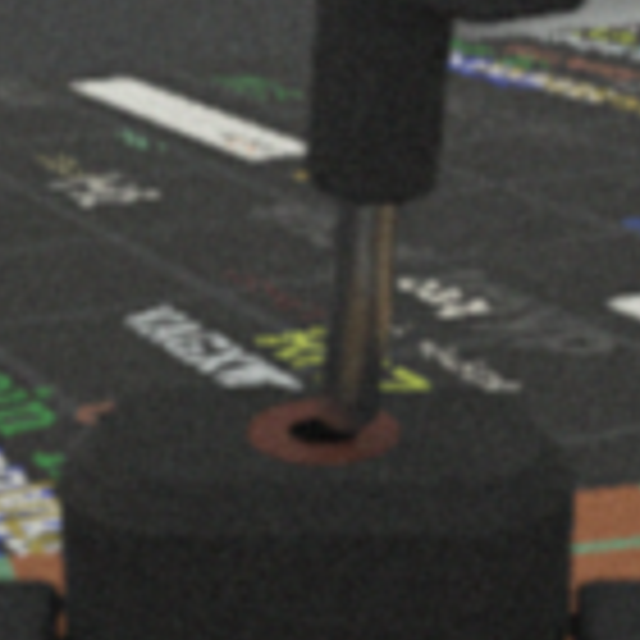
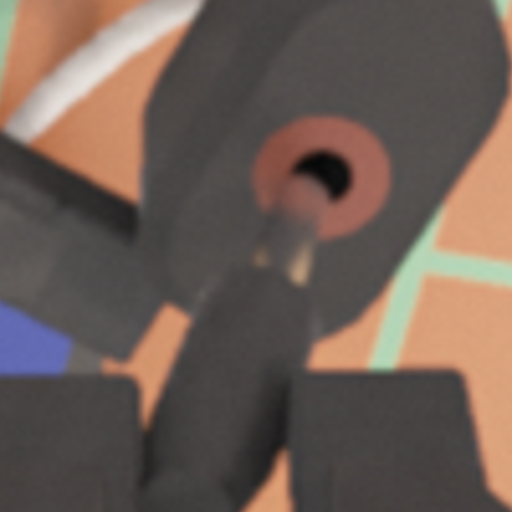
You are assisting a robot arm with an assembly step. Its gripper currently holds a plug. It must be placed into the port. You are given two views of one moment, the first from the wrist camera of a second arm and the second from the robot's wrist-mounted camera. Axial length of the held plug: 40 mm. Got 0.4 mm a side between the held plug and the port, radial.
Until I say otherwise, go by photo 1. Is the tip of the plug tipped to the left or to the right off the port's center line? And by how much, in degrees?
4° left
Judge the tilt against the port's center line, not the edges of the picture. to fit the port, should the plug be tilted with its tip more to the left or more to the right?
right
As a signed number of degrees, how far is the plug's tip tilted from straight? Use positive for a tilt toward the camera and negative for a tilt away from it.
-12°
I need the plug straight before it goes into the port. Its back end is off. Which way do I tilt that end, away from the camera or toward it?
Away from the camera.
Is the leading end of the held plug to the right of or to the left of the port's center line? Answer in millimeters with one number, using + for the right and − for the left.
1.5
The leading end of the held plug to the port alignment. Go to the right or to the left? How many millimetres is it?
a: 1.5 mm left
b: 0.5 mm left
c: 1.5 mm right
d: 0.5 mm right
a
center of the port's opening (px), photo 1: (323, 431)
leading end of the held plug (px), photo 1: (347, 418)
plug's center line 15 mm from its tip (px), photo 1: (366, 215)
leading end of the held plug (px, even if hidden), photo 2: (303, 198)
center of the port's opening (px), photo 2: (321, 177)
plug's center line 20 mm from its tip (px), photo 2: (251, 336)
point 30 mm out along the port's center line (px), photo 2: (349, 418)
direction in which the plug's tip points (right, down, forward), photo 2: [0.21, -0.33, 0.92]
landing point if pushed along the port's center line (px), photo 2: (302, 189)
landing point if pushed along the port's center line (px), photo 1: (347, 436)
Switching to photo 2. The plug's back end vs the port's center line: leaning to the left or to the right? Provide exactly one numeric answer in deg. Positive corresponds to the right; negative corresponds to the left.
-12
